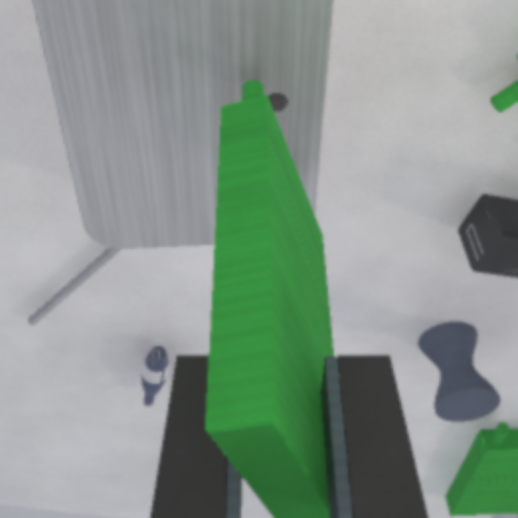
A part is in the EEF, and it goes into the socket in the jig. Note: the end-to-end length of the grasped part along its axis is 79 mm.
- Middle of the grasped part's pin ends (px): (274,139)
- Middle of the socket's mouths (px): (274,155)
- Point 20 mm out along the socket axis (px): (282,218)
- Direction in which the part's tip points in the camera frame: [0.00, -0.68, 0.74]
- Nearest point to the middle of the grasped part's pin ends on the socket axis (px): (275,161)
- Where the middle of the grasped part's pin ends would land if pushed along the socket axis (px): (274,134)
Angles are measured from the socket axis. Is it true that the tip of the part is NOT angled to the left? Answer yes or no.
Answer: yes
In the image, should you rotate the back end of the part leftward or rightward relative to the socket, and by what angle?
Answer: Rightward, 3°
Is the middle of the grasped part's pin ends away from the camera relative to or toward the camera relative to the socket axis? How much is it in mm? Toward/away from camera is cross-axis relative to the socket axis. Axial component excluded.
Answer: Toward, 7 mm
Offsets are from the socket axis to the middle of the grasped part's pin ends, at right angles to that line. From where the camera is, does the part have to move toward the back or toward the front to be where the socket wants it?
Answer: back
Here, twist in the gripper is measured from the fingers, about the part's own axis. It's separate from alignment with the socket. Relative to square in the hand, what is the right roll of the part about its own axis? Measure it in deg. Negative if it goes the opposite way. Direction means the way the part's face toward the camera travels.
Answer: -18
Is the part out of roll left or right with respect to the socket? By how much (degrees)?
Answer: Left, 18°
